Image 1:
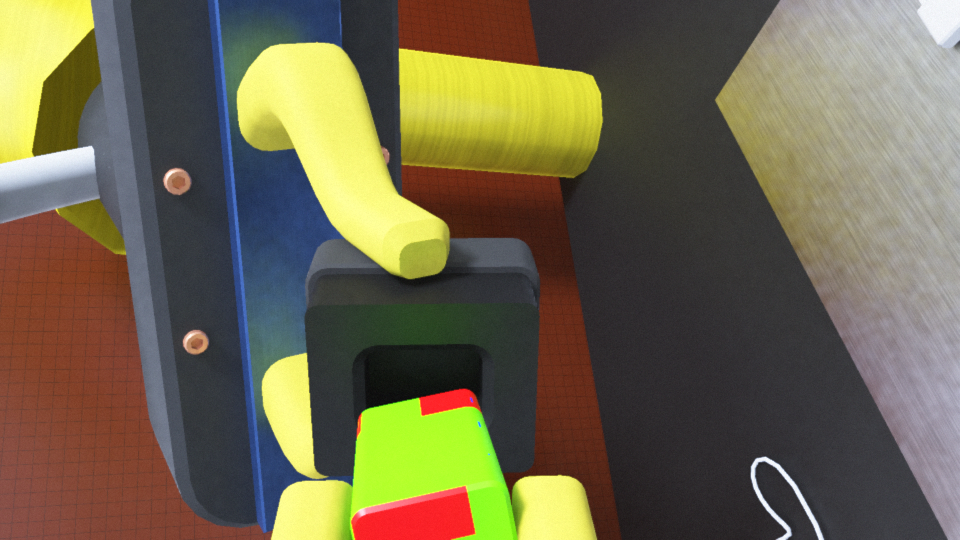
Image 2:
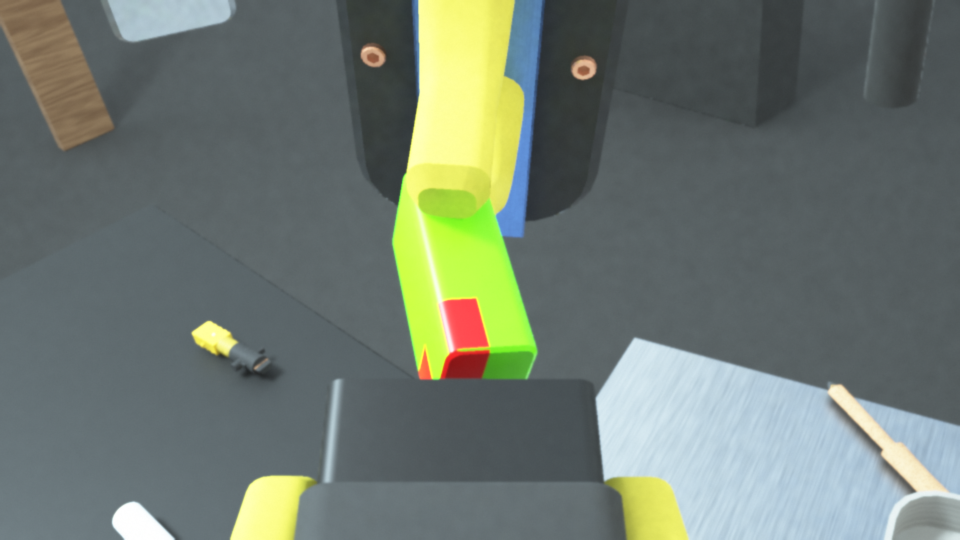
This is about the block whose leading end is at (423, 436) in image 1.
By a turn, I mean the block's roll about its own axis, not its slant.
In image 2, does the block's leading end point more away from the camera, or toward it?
Toward
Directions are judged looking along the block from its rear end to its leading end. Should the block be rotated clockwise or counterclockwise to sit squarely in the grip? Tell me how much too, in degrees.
11° clockwise
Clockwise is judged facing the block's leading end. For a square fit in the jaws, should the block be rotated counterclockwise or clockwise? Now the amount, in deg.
11° counterclockwise
